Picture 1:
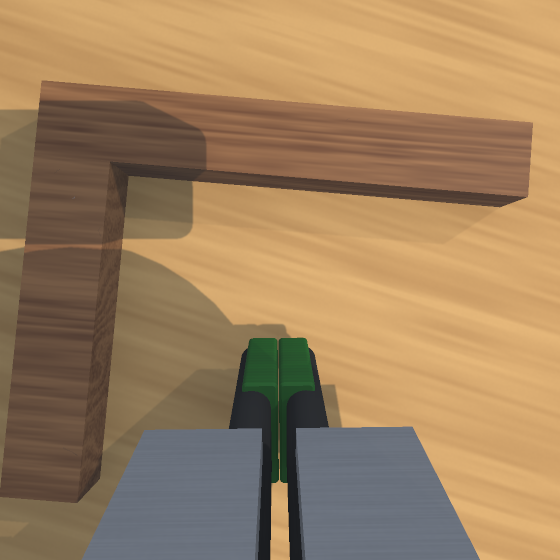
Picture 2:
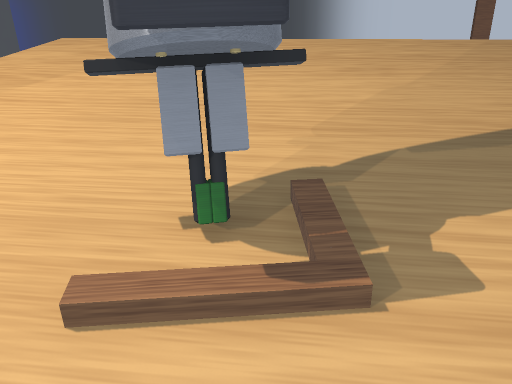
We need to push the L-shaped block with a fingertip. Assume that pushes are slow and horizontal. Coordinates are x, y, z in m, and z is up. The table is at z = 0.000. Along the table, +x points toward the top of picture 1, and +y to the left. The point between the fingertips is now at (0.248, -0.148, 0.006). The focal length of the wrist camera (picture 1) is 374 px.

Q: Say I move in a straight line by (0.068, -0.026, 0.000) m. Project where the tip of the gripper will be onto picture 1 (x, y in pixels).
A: (382, 113)

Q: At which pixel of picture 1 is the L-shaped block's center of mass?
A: (197, 218)

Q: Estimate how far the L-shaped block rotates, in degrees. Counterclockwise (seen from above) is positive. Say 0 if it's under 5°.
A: 21

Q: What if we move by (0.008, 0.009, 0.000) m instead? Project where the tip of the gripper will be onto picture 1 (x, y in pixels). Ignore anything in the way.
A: (240, 350)

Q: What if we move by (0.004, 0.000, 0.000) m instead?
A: (278, 364)
